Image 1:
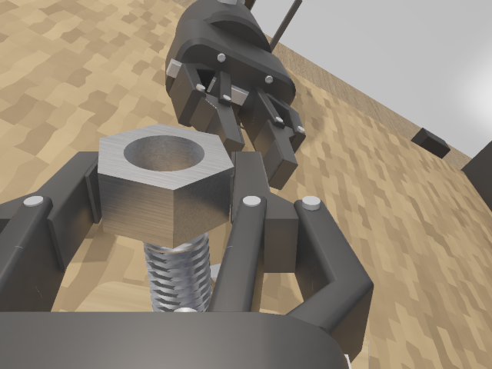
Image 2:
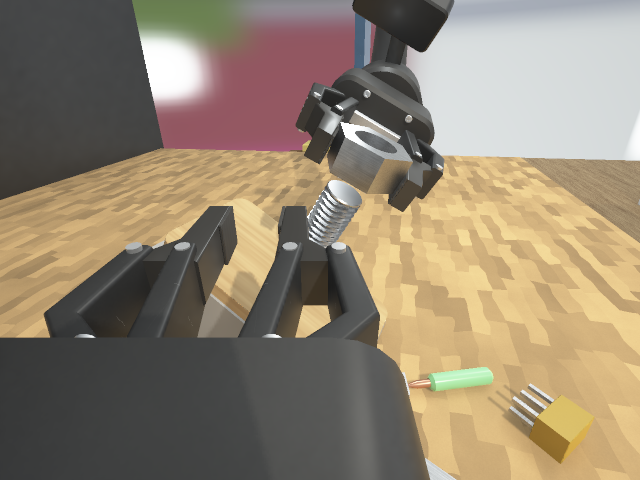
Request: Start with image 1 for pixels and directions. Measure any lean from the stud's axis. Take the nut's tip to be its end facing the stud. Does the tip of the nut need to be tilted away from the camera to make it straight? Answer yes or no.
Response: no
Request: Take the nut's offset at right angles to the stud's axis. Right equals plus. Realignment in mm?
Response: 3 mm
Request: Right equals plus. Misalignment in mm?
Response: -3 mm
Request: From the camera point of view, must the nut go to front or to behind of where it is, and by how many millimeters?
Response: To behind, 3 mm
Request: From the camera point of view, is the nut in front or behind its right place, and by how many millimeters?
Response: In front, 3 mm
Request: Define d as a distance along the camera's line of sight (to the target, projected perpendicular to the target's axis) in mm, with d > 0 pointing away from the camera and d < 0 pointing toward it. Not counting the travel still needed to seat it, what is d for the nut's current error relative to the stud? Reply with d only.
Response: -3
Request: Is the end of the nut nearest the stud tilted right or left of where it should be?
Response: left
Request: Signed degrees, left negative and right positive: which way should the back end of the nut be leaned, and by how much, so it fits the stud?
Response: -4.9°
